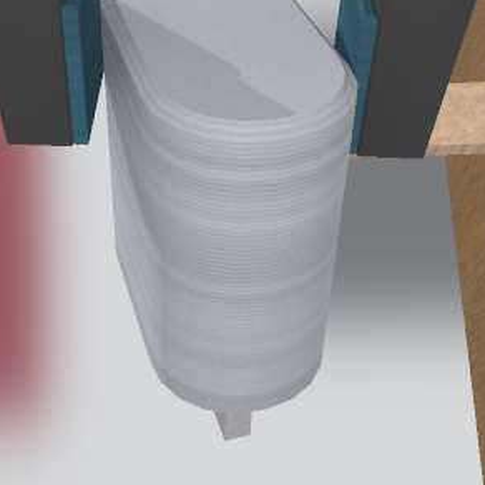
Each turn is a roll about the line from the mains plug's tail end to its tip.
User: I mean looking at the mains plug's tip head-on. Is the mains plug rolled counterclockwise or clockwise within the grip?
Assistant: Clockwise
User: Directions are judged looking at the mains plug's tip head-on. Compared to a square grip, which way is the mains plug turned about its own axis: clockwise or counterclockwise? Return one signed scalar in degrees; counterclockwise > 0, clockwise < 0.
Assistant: -18
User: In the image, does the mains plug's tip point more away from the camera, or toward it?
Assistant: Away
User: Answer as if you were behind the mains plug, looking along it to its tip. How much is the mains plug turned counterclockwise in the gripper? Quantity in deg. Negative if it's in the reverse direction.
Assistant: +18
